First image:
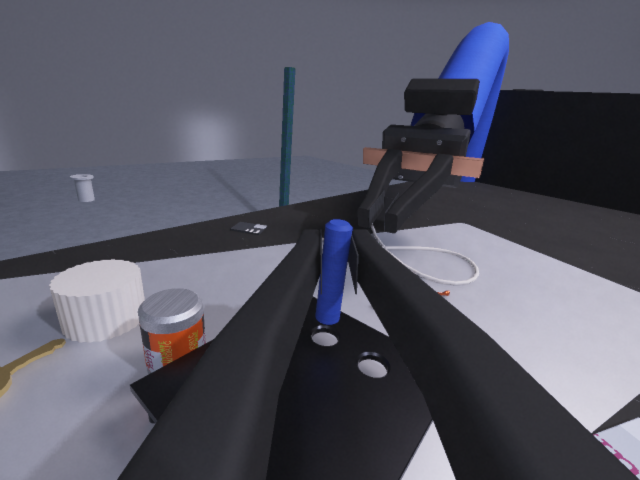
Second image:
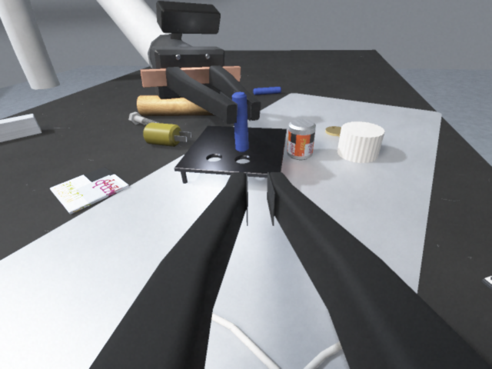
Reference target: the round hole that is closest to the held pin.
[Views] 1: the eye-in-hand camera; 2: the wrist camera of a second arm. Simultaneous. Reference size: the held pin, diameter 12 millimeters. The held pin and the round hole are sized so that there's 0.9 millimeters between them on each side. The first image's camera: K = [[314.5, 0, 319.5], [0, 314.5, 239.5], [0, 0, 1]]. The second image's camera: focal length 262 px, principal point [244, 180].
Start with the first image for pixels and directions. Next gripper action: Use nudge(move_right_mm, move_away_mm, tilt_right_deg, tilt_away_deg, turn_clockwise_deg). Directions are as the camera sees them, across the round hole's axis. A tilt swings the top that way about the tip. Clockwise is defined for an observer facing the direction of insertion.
nudge(0.0, 0.3, -1, 0, 0)
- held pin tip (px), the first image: [327, 319]
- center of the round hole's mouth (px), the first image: [325, 335]
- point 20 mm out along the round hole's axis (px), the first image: [329, 301]
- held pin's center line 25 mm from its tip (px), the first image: [332, 275]
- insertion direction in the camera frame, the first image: [-0.09, 0.92, 0.38]
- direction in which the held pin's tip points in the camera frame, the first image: [-0.10, 0.92, 0.38]
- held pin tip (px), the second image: [242, 149]
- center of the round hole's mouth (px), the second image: [242, 159]
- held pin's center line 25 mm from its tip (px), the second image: [240, 124]
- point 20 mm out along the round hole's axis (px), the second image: [241, 139]
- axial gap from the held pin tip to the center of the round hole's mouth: 9.6 mm
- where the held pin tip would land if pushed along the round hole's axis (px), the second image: [242, 159]
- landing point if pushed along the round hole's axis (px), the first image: [325, 335]
